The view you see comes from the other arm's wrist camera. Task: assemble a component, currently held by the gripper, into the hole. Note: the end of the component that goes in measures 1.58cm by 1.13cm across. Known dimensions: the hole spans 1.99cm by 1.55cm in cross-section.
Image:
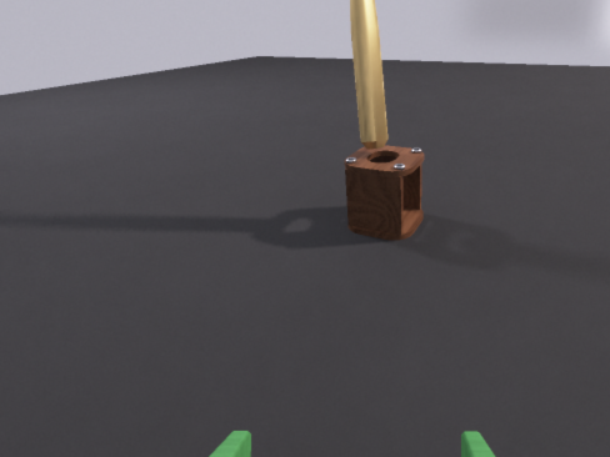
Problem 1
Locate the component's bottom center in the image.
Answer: (375, 148)
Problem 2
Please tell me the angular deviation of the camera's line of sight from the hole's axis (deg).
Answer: 70.5
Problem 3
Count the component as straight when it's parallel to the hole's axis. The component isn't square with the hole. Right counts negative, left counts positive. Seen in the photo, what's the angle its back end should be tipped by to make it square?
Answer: -3.3°
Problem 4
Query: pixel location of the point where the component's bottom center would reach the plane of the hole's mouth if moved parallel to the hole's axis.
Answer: (375, 155)
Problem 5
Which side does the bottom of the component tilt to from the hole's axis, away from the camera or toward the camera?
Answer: toward
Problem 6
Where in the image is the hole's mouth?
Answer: (383, 156)
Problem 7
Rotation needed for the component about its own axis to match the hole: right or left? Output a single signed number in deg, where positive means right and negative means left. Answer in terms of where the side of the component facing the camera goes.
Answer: 22.0
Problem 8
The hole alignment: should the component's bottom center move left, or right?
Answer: right
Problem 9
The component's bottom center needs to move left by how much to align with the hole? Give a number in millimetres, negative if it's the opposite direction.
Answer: -4
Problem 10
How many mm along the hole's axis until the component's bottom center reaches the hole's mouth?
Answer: 4 mm
